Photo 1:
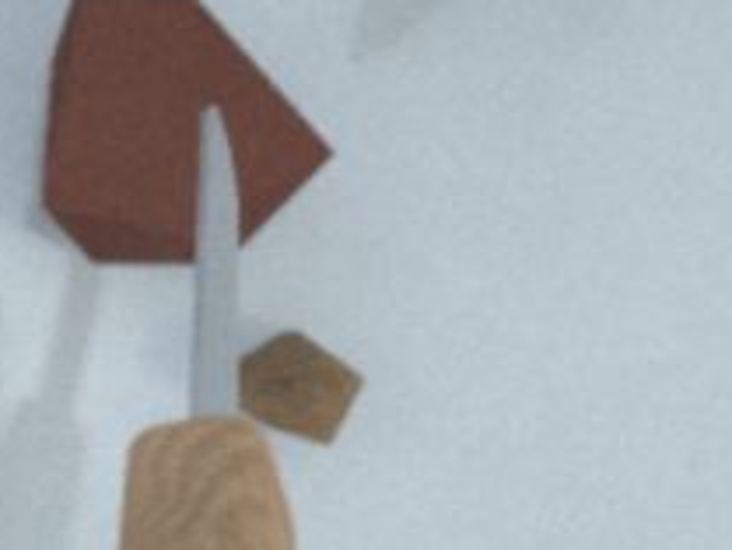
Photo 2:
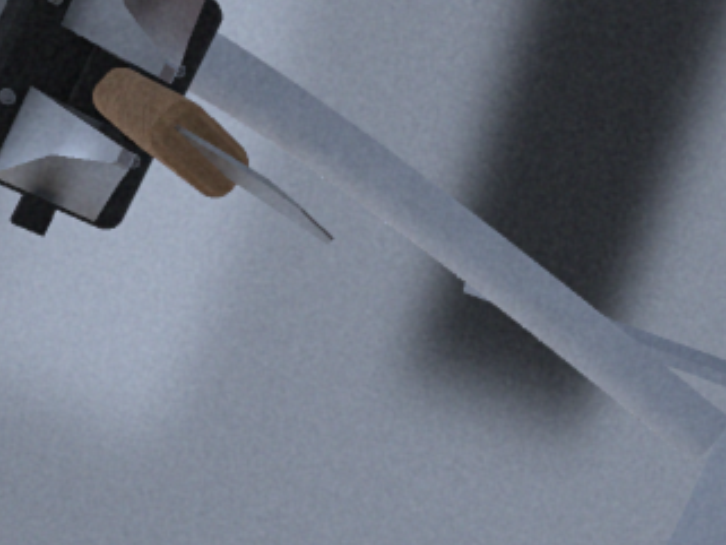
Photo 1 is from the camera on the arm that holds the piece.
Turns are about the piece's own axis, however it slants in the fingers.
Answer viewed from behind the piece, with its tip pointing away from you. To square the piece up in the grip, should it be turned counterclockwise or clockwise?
Clockwise
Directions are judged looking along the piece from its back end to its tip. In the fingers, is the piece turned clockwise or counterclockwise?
Counterclockwise
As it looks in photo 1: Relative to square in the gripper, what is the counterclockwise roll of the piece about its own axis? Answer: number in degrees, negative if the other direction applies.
15
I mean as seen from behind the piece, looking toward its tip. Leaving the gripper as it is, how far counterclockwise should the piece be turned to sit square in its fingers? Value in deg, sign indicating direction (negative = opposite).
-15
